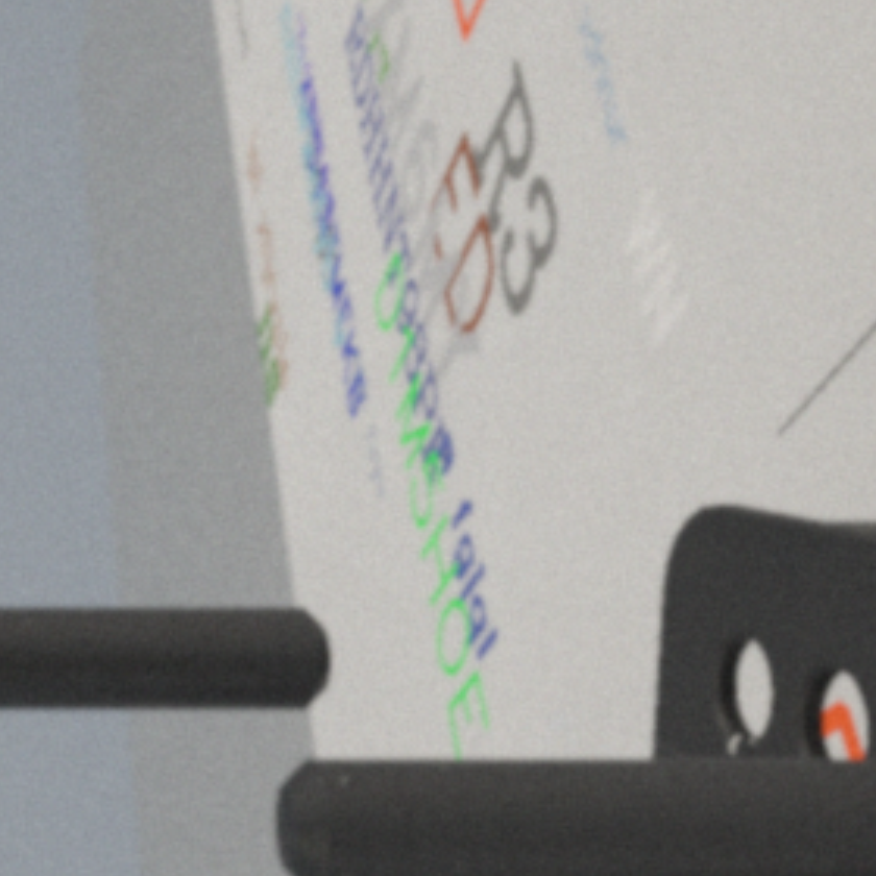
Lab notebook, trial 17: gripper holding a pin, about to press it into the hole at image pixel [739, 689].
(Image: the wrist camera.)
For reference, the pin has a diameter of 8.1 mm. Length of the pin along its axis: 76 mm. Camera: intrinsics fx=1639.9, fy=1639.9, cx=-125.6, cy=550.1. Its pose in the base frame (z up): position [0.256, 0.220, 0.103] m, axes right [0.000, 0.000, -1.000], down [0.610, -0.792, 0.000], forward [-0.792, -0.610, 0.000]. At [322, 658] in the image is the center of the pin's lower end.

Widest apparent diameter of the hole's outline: 102 px
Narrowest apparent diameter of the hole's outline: 53 px
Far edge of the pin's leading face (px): [313, 658]
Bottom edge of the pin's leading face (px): [322, 691]
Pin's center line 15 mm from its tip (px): [132, 658]
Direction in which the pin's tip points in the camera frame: [1.00, 0.00, 0.00]
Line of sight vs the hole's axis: 62.3°

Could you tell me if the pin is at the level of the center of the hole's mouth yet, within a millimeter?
No
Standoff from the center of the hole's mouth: 35 mm
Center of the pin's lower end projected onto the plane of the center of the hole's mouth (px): [769, 658]

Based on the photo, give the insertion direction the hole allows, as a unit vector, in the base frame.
[0.00, 0.00, -1.00]

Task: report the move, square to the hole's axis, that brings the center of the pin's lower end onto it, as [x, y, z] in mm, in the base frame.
[-1.8, -4.9, 0.0]

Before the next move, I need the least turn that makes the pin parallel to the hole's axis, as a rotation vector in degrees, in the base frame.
[0, 0, 0]

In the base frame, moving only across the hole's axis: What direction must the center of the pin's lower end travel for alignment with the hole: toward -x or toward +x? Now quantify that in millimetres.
-x, 2 mm

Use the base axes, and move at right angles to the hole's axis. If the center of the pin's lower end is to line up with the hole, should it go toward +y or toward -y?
-y

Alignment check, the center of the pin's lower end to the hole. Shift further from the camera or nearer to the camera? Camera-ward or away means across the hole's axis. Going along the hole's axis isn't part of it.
Further

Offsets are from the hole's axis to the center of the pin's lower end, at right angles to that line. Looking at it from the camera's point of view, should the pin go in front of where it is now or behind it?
behind
